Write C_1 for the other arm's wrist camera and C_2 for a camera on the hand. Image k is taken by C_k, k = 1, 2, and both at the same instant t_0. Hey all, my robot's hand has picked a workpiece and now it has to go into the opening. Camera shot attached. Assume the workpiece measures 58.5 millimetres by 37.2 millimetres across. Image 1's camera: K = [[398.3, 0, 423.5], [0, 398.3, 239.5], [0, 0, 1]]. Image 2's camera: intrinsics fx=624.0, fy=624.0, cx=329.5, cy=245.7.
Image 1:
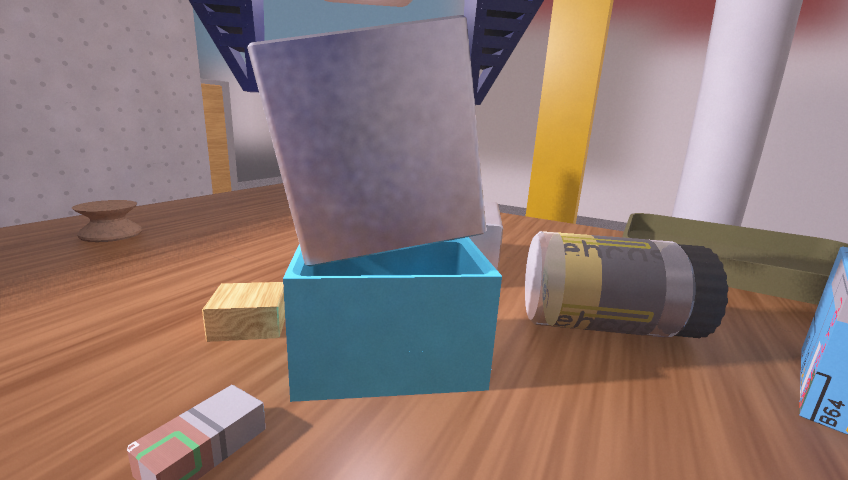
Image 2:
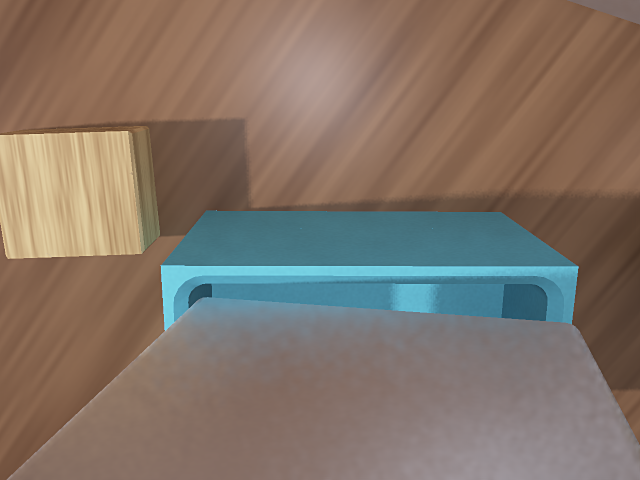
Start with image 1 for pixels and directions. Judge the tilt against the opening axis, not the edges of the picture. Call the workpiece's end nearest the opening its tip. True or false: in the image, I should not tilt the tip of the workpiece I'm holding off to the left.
False

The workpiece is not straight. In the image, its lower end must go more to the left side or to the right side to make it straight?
left

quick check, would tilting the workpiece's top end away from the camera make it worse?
no
